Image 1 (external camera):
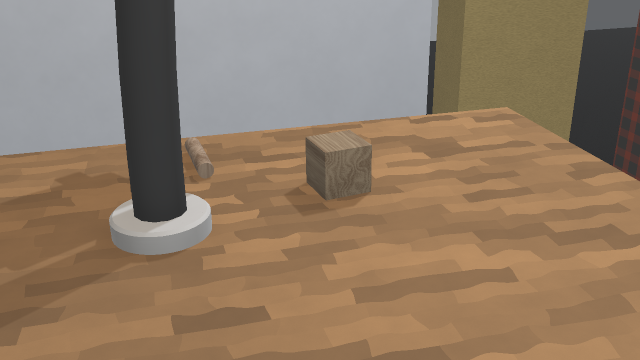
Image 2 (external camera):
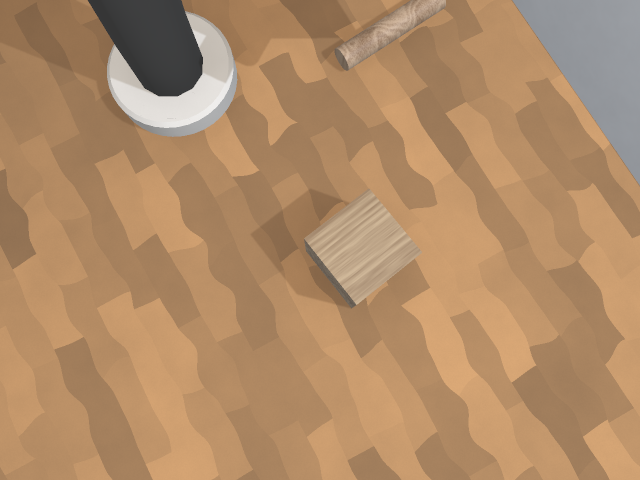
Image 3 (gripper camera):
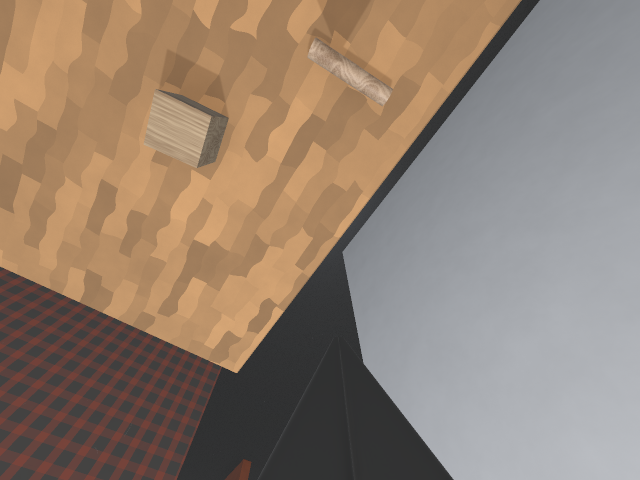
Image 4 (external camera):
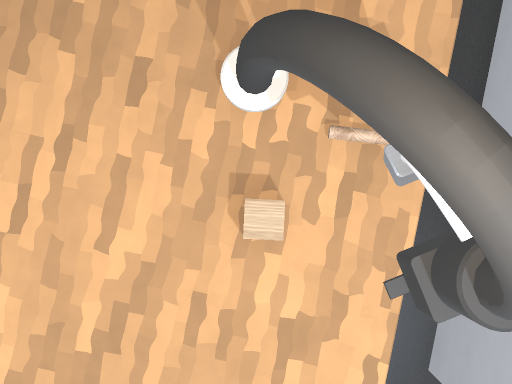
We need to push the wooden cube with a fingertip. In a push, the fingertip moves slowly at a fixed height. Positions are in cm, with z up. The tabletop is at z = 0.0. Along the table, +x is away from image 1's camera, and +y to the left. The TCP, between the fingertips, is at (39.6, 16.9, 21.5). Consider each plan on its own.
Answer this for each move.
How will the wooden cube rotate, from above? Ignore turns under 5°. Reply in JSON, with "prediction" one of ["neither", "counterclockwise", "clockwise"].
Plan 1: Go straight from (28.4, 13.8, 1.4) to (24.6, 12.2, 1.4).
{"prediction": "clockwise"}
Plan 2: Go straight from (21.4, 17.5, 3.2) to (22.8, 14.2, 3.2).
{"prediction": "neither"}
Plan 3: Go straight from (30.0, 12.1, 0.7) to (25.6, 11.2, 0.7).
{"prediction": "clockwise"}
